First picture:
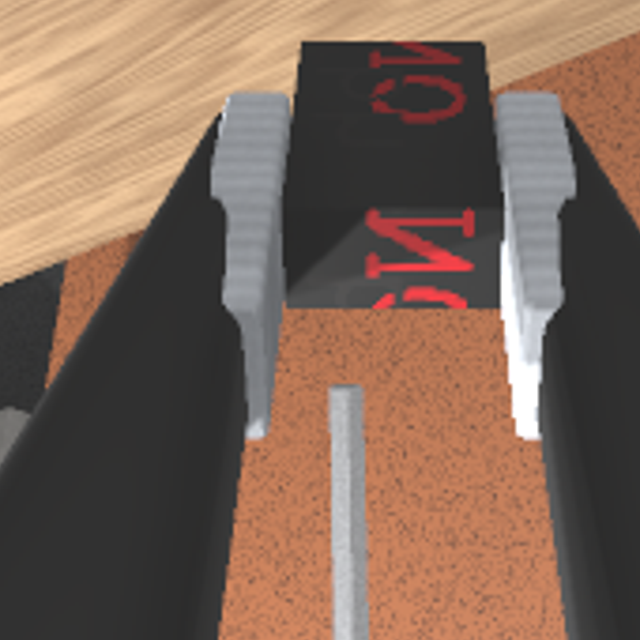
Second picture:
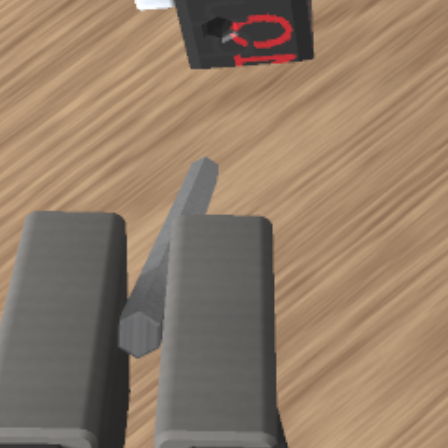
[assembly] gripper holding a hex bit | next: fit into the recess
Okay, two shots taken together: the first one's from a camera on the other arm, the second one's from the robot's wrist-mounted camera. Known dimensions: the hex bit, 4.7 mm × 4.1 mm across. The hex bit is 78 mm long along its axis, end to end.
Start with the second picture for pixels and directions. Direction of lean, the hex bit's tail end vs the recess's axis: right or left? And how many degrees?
4° left
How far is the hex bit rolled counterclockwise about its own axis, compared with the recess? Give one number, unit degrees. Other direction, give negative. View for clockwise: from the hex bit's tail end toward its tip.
-8
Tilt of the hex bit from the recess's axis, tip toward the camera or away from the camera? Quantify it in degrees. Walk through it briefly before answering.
If it were straight, the hex bit would be seen about 54° from end-on
It's seen about 12° from end-on
Its tail end leans 54 - 12 = 42° toward the camera, so its tip points away from the camera
=> 42° away
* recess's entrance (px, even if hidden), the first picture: (358, 216)
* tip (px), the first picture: (346, 385)
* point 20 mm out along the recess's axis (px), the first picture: (360, 339)
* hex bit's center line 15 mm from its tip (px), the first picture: (348, 517)
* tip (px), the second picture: (205, 171)
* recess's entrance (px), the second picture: (219, 29)
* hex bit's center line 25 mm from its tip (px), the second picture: (189, 208)
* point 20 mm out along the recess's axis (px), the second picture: (217, 124)
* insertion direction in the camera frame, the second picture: [0.00, -0.74, 0.67]
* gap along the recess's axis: 28.6 mm
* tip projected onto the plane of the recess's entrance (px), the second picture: (208, 32)
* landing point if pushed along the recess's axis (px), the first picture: (341, 213)
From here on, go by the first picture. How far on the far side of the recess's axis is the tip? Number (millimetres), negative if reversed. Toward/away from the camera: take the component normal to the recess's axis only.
0.5
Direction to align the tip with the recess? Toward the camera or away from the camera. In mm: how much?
0.5 mm toward
